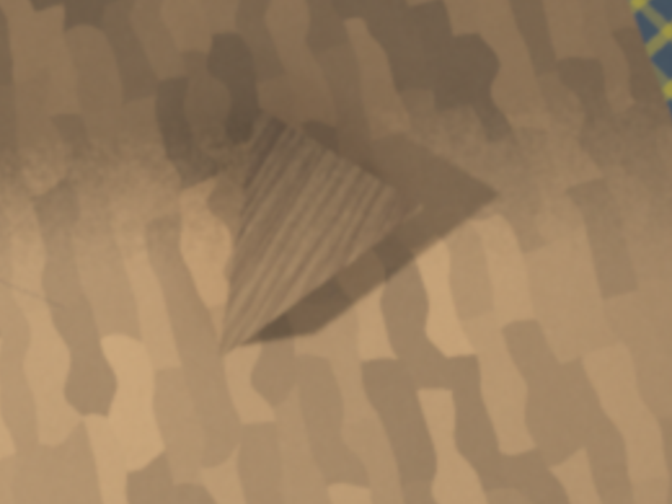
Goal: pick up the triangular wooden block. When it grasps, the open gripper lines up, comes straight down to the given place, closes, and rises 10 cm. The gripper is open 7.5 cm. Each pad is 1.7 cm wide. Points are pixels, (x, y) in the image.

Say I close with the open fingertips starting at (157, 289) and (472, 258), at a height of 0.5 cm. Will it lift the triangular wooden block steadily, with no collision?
Yes.
